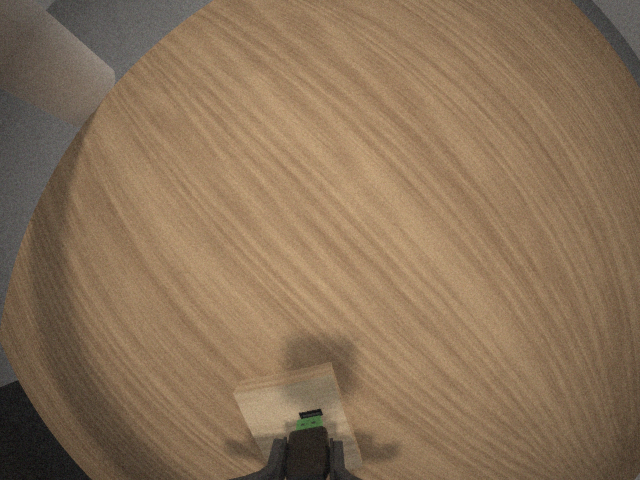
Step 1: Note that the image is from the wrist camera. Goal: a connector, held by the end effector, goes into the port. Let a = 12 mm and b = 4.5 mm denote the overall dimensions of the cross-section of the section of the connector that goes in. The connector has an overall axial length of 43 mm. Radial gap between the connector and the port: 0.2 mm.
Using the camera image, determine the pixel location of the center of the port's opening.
(310, 414)
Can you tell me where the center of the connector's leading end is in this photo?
(309, 420)
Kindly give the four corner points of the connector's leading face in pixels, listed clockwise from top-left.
(296, 419), (320, 414), (322, 421), (299, 426)
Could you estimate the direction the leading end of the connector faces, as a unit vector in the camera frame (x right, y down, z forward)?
[-0.02, 0.06, 1.00]
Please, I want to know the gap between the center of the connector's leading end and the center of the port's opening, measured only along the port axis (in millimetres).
12
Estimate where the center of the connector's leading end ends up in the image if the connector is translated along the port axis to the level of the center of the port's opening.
(310, 408)
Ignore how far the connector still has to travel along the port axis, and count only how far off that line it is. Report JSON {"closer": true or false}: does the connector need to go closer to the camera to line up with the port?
{"closer": false}
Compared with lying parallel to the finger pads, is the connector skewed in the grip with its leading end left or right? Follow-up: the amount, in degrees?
1° left
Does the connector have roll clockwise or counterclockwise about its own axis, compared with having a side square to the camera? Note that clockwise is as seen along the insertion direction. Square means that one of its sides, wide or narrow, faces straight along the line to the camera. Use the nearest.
Counterclockwise
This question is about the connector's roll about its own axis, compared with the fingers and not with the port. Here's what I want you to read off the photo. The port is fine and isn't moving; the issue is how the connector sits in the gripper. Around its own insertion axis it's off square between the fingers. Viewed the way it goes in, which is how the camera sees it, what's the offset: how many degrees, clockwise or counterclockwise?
15 degrees counterclockwise
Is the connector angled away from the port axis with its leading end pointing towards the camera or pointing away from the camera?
Away
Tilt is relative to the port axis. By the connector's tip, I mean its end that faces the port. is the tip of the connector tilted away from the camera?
yes
